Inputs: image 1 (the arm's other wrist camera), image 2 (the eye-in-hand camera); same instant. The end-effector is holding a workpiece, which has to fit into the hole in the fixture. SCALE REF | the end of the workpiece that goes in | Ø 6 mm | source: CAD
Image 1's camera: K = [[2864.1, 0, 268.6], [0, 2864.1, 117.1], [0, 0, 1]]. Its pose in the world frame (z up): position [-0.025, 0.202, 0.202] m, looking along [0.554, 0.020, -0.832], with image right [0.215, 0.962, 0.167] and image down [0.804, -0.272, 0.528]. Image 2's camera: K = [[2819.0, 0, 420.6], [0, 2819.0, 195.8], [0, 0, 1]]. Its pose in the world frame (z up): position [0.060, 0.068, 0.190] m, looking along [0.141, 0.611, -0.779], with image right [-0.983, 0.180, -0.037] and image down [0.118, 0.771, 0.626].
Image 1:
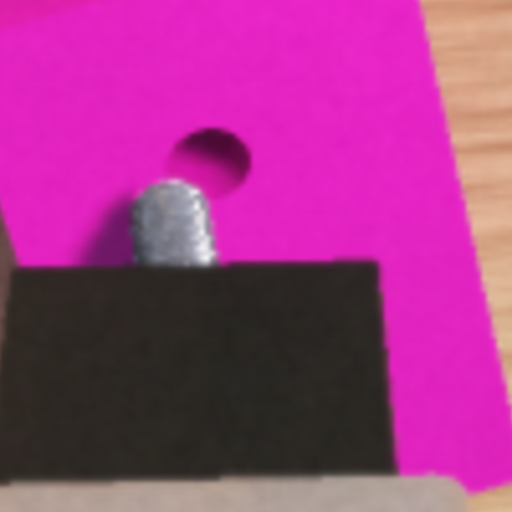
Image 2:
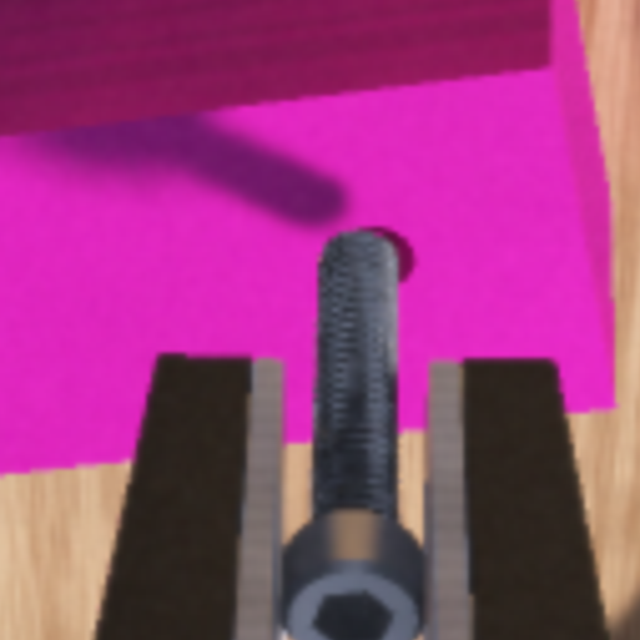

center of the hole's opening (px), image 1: (208, 165)
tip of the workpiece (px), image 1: (168, 212)
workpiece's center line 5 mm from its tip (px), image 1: (174, 249)
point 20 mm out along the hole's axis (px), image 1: (252, 323)
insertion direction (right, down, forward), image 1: [-0.17, -0.53, 0.83]
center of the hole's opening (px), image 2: (372, 259)
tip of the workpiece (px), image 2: (358, 258)
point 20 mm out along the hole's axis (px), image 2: (358, 442)
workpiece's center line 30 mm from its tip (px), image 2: (354, 536)
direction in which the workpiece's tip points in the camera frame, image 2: [-0.01, -0.58, 0.81]
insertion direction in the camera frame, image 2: [0.04, -0.63, 0.78]
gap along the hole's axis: 4.3 mm
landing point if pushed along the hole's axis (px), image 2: (361, 221)
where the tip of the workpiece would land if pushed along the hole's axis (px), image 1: (160, 180)
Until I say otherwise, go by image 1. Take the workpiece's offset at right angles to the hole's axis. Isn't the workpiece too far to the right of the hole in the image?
No
